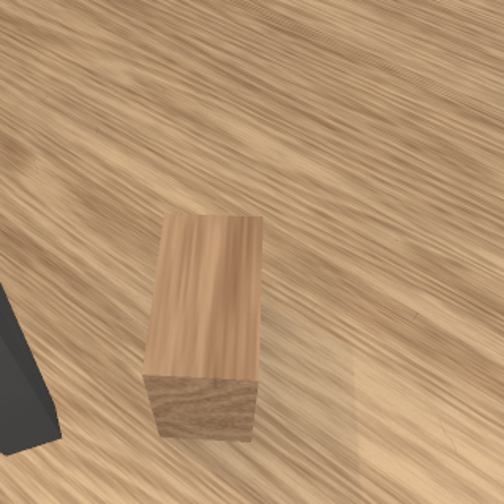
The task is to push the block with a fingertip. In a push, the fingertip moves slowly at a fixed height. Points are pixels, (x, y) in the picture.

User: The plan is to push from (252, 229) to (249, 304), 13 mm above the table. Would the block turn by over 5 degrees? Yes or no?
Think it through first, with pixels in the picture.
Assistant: In the picture, it goes mostly down.
The center of mass is at (209, 331). Projected to the push's height, it's at (210, 348).
The push's line passes right of the center of mass.
Pushing down, right of the center of mass, turns it clockwise.
Answer: Yes
